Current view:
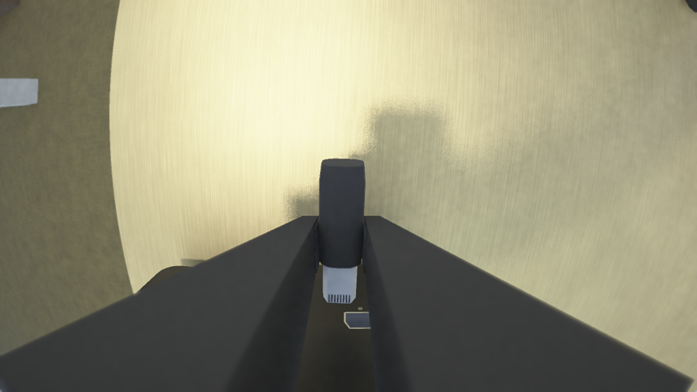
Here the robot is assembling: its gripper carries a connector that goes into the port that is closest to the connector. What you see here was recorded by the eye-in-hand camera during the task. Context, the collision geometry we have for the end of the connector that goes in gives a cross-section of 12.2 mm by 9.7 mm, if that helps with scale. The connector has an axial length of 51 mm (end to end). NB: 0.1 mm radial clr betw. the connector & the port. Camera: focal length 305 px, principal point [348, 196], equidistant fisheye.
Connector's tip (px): [339, 295]
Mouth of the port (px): [361, 320]
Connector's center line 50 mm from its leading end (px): [342, 164]
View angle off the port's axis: 52°
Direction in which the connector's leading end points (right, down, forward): [-0.03, 0.96, 0.28]
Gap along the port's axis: 12.9 mm
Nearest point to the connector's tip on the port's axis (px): [361, 293]
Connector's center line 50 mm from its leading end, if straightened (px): [337, 163]
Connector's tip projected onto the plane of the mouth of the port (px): [339, 322]
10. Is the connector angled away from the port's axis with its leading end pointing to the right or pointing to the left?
Left
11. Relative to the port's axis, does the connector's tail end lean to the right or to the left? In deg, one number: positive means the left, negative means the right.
-2
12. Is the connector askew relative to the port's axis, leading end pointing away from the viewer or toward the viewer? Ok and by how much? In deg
Away, 2°
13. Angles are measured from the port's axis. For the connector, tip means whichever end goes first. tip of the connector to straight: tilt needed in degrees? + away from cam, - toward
-2°
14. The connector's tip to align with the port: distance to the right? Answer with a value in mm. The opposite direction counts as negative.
8.5
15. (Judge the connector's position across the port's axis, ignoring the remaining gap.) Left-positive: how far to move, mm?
-8.5 mm
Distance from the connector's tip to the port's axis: 8.6 mm
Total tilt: 3°
